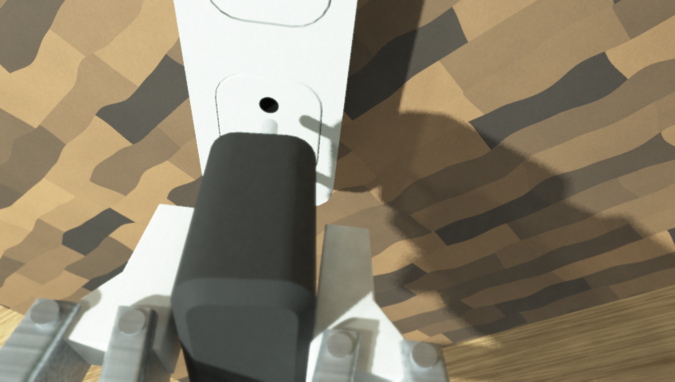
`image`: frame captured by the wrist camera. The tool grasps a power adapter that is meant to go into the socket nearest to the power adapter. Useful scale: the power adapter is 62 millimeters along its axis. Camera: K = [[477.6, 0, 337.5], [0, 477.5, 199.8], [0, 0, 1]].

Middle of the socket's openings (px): (269, 131)
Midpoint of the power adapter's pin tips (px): (269, 153)
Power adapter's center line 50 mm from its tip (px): (252, 305)
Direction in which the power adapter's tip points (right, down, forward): [-0.03, -0.68, 0.73]
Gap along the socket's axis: 10.5 mm
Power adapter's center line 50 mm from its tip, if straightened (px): (228, 315)
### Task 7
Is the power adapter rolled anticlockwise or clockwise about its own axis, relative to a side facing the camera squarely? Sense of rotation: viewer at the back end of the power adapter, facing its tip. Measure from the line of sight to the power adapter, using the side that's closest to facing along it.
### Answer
Anticlockwise
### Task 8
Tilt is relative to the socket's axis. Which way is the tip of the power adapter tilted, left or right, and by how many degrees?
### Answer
Left, 5 degrees
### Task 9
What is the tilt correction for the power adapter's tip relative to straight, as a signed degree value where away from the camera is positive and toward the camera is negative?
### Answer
-6°
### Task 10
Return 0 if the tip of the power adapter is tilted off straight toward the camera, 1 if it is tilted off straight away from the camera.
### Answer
1
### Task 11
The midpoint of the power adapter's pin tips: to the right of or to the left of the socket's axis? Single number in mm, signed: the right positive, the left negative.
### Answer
+1.7
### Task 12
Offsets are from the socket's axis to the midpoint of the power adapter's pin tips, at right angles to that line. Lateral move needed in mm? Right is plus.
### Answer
-1.7 mm
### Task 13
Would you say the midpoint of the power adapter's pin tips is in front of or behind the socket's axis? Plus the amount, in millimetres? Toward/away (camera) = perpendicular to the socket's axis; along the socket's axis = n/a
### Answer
In front, 1.6 mm
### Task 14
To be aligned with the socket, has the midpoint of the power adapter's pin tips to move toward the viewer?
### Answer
No
